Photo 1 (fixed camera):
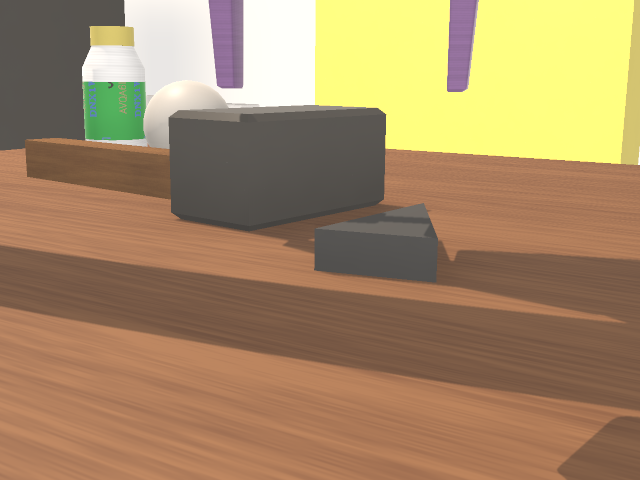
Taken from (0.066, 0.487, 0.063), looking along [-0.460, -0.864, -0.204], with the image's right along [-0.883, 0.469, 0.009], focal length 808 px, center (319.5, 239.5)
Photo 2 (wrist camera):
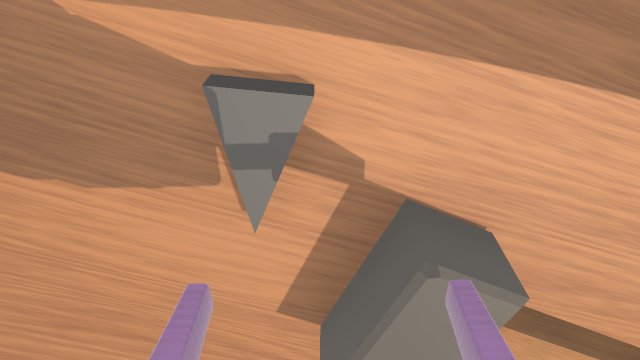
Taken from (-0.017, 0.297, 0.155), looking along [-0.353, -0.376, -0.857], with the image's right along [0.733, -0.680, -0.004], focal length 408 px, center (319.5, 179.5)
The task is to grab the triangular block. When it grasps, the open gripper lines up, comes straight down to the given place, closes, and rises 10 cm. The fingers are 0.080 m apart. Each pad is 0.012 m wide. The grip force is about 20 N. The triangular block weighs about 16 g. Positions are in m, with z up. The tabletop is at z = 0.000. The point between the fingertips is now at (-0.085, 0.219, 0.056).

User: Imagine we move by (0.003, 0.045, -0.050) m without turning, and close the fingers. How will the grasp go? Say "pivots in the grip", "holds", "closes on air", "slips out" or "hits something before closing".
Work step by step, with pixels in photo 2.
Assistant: Open fingertips: (157, 139) and (356, 135)
Their height above the table: 0.007 m
Way in: clear.
The fingers overlap it by 0.007 m from their tips.
Width at the pads: 0.030 m
Once gripped, the pads press on it about 15° from head-on.
Weight: about 16 g
Center of mass: (259, 137), 0.001 m horizontally from the middle of where it's gripped
The pads can hold that.
Answer: holds
